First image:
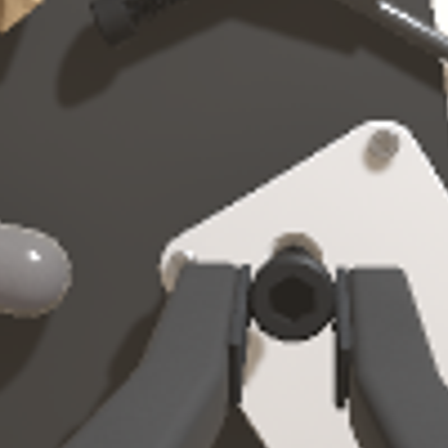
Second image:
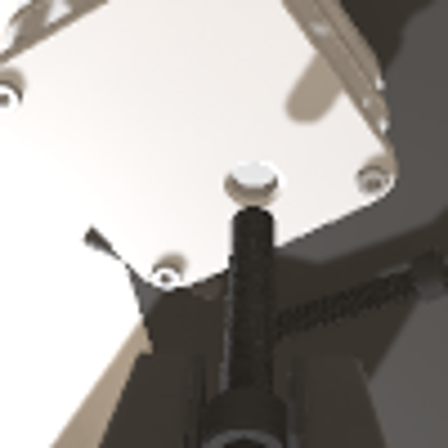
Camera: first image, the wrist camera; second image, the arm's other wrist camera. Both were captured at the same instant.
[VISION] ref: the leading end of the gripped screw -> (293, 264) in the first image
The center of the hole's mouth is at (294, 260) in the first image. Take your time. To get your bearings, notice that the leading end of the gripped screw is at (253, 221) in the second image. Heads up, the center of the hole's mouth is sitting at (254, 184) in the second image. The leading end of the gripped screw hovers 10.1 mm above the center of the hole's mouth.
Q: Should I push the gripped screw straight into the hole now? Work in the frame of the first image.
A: Yes. It's lined up and straight, so guide it straight in.
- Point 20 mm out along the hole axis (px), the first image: (293, 271)
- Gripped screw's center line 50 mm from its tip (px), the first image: (292, 299)
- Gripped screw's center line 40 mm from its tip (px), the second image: (247, 395)
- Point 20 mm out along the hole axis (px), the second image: (252, 257)
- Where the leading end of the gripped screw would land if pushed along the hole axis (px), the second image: (254, 185)
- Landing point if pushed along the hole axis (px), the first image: (293, 259)
